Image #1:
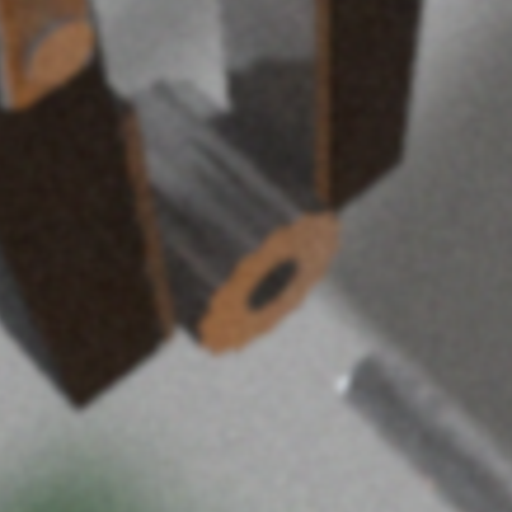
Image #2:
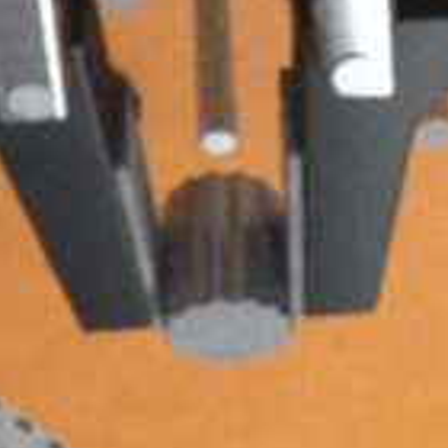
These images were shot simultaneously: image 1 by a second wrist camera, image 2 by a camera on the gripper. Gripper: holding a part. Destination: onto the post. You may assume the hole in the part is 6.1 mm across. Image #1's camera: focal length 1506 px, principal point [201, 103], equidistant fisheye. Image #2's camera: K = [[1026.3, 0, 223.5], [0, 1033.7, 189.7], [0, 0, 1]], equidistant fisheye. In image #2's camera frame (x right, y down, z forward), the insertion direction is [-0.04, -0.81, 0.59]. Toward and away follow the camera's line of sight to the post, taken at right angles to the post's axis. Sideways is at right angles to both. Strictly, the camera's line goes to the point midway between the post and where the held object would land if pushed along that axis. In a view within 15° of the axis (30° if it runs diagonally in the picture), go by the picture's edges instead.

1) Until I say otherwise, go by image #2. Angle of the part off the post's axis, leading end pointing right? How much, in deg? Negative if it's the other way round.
0.0
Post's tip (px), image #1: [360, 371]
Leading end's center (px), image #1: [272, 285]
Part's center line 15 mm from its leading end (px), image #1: [162, 176]
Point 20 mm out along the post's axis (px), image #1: [205, 219]
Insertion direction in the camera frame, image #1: [0.64, 0.60, -0.48]
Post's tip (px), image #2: [218, 142]
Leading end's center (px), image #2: [221, 207]
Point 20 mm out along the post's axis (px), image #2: [224, 264]
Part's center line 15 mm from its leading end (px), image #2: [226, 304]
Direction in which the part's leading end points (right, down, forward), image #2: [-0.04, -0.81, 0.59]
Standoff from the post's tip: 11 mm
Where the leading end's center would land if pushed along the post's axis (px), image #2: [218, 142]
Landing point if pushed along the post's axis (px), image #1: [360, 371]
